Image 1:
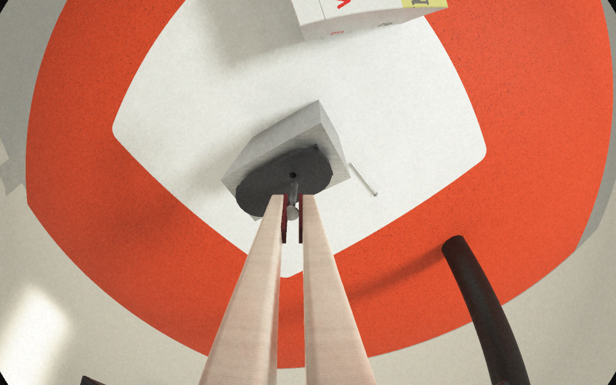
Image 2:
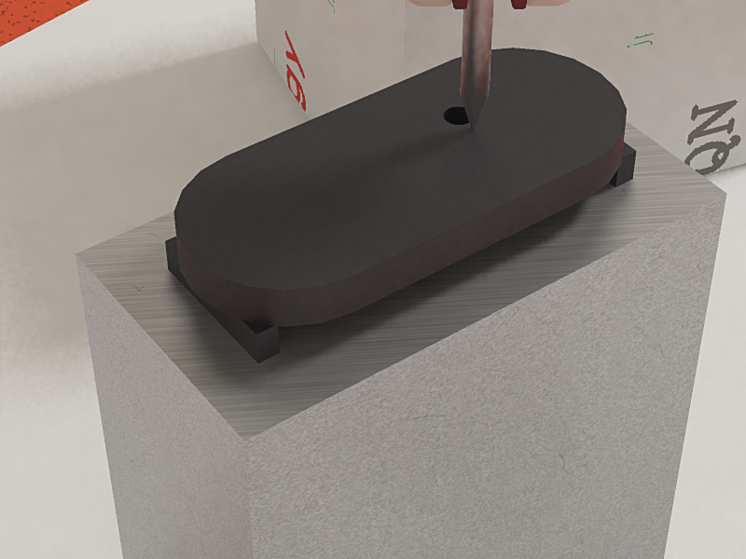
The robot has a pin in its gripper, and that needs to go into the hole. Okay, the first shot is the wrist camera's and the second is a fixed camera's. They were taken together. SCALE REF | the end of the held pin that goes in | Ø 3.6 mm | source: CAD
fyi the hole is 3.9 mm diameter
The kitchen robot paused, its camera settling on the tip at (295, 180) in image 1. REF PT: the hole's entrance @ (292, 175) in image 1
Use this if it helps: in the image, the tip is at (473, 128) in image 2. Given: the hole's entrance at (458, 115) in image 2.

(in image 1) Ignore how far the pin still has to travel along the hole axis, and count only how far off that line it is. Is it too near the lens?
No
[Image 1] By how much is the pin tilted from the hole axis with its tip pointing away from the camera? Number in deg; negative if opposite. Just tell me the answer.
0
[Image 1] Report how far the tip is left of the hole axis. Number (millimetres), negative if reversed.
-1.9
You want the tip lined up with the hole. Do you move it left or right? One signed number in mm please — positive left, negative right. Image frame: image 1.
1.9
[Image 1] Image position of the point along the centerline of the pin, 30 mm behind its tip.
(290, 213)
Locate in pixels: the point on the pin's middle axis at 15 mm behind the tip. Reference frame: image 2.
(477, 27)
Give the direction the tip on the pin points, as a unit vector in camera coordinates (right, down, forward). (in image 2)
[0.00, 0.74, 0.67]
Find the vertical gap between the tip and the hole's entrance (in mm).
0.1 mm
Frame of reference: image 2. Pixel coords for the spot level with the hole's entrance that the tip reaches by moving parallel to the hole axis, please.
(473, 129)
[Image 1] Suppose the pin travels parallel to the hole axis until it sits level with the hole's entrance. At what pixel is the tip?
(295, 179)
